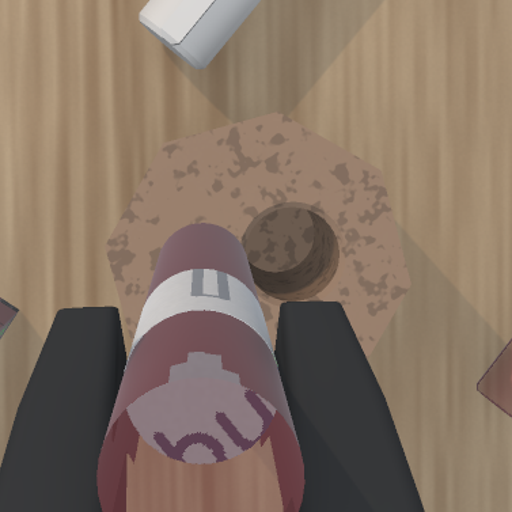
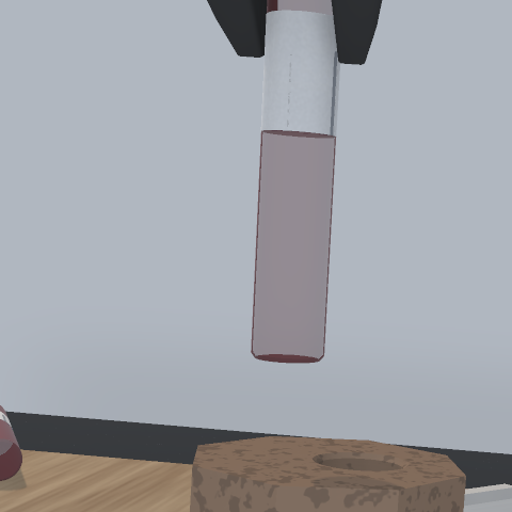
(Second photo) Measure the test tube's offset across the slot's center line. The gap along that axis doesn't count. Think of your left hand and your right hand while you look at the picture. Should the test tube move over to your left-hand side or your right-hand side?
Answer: It should move over to the right-hand side.

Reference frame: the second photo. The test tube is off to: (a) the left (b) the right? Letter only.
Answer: a

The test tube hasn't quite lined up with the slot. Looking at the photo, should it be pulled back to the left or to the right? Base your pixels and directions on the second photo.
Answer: It should be pulled back to the right.

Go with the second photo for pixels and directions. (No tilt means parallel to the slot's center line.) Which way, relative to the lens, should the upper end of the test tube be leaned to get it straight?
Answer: Away from the lens

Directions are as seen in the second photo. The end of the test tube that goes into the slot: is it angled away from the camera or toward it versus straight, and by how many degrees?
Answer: Away from the camera, 2°

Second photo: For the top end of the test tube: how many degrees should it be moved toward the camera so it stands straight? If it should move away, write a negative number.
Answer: -2°

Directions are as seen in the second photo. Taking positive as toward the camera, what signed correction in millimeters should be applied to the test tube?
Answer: +4 mm

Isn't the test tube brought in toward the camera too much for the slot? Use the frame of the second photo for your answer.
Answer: No
